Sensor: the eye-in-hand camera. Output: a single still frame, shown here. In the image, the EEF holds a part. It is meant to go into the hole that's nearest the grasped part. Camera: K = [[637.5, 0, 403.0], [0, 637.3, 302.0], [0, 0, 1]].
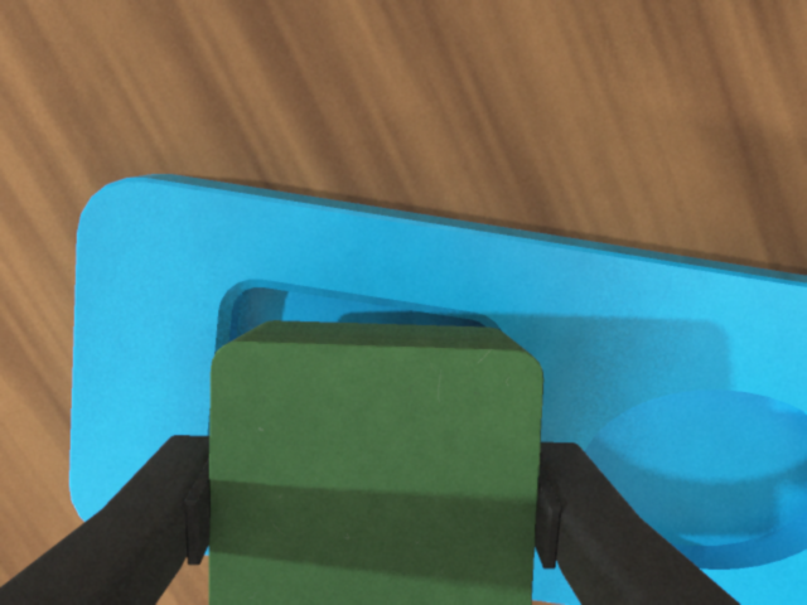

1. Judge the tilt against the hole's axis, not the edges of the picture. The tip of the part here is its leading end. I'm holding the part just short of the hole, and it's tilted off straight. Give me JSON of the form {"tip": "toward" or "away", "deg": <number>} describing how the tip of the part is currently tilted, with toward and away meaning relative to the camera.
{"tip": "away", "deg": 10}
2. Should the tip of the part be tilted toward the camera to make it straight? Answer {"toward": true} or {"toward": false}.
{"toward": true}
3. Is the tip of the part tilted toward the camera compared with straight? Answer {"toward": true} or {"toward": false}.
{"toward": false}
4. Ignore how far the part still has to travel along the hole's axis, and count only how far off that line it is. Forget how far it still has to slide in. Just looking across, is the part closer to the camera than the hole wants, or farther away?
farther away
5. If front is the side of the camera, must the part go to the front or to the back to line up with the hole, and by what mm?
To the front, 0.7 mm.
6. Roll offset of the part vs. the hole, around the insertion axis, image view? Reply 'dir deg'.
ccw 7
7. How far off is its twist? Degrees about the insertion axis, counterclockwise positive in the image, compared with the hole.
+7
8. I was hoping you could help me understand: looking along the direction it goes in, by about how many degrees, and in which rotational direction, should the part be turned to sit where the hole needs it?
7° clockwise
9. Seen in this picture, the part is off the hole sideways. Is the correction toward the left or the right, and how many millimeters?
Toward the left, 6.1 mm
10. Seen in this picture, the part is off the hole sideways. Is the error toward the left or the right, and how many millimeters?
Toward the right, 6.1 mm
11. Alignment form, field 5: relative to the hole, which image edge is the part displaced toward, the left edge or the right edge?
Right edge
